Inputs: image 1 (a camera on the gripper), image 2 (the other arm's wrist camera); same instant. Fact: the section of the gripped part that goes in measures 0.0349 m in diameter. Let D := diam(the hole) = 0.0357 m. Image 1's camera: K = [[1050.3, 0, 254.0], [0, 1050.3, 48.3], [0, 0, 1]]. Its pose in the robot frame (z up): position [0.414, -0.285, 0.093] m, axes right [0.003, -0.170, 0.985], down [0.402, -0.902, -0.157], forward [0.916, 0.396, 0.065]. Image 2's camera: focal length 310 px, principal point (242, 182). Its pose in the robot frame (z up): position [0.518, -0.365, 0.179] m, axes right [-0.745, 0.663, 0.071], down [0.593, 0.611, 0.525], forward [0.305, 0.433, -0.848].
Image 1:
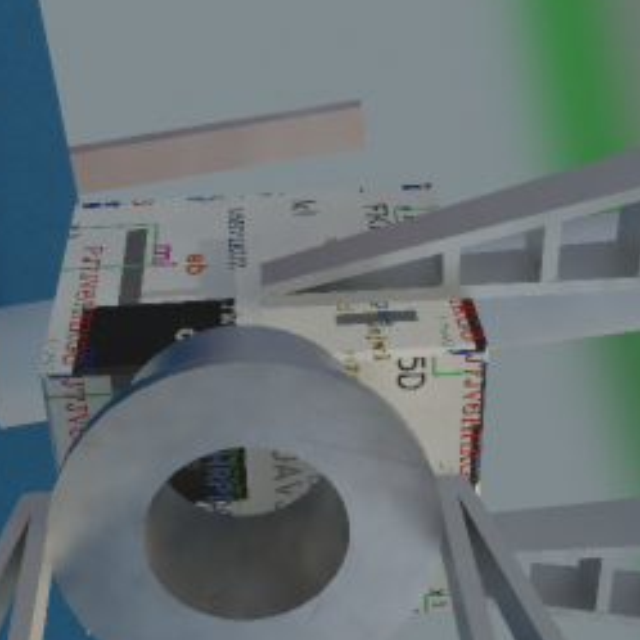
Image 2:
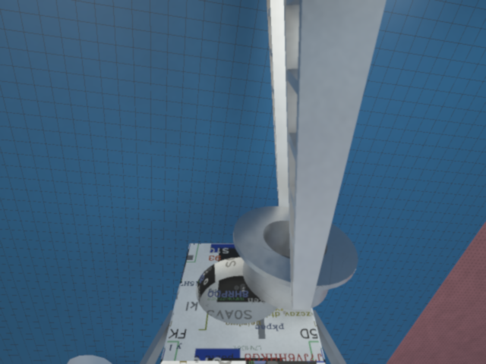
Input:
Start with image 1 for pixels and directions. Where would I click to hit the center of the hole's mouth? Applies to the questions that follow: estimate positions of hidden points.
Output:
(261, 509)

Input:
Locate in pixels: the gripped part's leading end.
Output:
(243, 439)

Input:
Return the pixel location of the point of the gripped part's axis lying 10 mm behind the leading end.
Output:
(244, 489)

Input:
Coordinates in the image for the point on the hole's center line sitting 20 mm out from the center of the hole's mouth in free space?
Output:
(267, 635)

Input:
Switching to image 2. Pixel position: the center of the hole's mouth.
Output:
(239, 286)

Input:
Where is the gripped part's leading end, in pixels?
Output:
(284, 275)

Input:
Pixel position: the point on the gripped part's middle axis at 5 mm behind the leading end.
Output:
(287, 265)

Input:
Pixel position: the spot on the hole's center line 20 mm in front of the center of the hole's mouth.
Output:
(239, 247)

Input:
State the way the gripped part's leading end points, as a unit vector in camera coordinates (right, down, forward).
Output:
[-0.15, 0.88, 0.45]

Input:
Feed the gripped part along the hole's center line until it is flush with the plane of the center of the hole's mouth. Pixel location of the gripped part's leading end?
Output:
(284, 283)

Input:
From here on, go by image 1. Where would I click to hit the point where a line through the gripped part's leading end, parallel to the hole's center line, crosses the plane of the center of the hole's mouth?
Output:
(242, 415)

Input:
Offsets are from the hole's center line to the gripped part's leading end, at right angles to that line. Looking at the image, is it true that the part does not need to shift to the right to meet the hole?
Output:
No

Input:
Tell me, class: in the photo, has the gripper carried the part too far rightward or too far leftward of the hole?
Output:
It has carried it too far leftward.

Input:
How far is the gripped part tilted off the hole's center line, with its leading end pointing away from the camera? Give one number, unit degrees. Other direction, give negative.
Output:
9

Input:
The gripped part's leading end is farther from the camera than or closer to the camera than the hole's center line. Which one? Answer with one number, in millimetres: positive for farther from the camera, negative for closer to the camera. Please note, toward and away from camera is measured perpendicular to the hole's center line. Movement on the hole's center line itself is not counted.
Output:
-18.3

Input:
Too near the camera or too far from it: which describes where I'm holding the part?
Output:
Too near the camera.

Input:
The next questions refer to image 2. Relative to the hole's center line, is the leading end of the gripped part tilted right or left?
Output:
left
